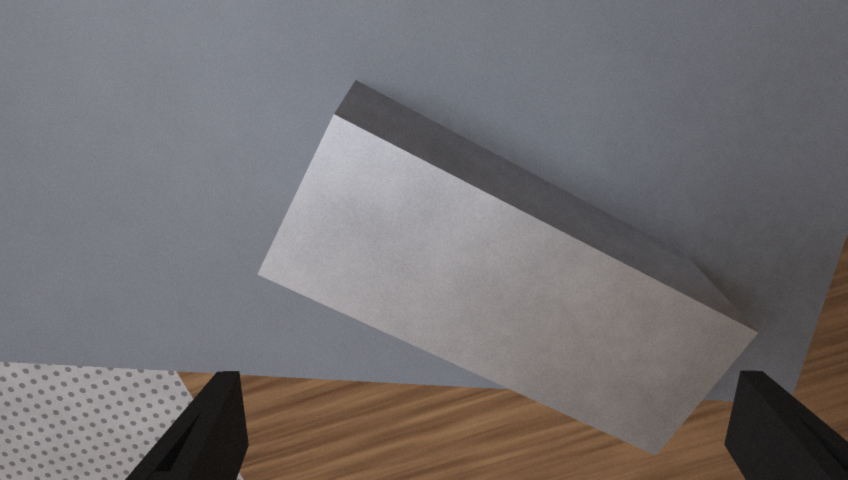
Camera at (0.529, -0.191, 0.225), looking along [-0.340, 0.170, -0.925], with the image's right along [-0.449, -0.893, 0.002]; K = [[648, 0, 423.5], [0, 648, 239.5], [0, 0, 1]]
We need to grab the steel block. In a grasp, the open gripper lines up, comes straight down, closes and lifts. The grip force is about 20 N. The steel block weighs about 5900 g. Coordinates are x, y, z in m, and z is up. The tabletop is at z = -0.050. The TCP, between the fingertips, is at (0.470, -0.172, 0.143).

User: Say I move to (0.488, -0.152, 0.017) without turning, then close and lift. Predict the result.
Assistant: It slips out of the fingers as they lift.
